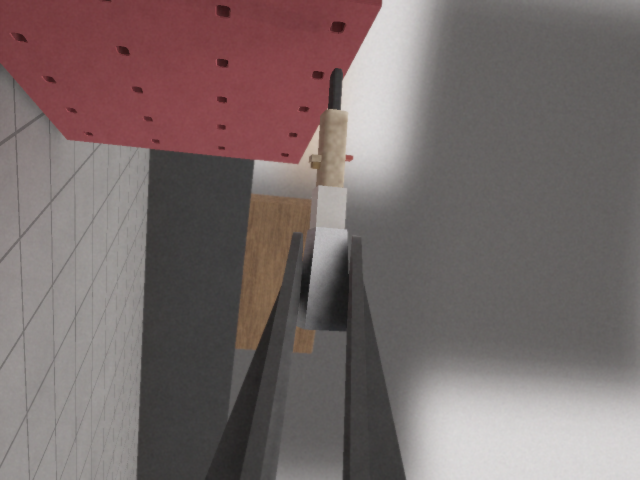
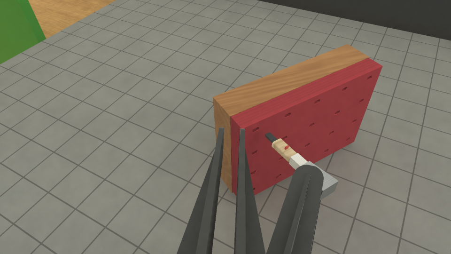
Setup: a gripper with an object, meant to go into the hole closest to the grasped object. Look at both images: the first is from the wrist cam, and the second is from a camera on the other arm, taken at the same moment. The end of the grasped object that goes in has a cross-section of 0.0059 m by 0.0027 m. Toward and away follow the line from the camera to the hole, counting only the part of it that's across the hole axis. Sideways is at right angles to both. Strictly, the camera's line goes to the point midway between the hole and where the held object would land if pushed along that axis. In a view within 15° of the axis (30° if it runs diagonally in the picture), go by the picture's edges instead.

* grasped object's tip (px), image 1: (336,70)
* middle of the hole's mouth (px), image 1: (337,27)
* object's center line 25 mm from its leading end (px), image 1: (331,158)
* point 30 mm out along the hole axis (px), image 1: (330,132)
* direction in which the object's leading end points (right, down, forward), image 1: [0.06, -0.99, 0.08]
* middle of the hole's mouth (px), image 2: (255,129)
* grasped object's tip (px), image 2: (267,134)
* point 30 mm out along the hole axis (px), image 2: (276,151)
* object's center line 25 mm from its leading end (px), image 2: (286,151)
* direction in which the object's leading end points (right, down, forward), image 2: [-0.55, -0.57, 0.61]
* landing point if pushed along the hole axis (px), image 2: (260,126)
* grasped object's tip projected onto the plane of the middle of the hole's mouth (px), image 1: (339,35)
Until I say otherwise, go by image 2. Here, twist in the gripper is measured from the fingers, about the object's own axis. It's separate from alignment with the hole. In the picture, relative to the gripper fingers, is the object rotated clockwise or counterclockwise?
It's rotated clockwise.
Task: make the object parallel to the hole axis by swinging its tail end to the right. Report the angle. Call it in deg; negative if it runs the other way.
-3
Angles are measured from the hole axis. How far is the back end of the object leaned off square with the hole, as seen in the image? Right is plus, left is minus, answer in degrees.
3°
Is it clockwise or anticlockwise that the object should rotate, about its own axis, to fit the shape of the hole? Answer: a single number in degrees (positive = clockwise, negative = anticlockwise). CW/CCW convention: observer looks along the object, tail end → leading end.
-4
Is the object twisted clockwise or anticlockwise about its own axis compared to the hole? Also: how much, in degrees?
4° clockwise
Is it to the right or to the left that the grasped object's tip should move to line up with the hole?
left
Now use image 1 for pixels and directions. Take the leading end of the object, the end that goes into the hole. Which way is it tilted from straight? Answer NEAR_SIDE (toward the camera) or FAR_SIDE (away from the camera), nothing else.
NEAR_SIDE
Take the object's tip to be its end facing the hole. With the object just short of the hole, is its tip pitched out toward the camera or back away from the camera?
Out toward the camera
